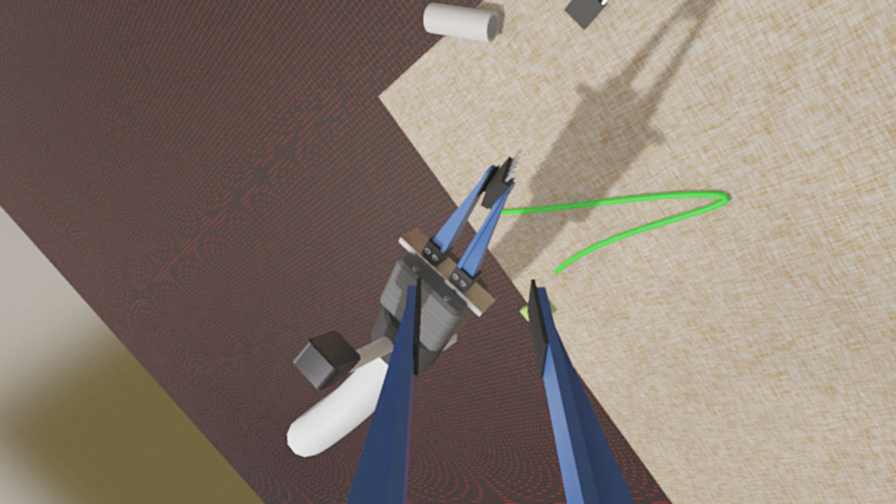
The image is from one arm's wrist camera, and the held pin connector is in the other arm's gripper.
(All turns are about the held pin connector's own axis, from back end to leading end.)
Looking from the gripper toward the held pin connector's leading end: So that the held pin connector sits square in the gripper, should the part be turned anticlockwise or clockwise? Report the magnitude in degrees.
24° anticlockwise

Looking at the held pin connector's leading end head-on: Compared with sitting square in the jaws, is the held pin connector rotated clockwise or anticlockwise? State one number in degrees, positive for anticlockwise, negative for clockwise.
24
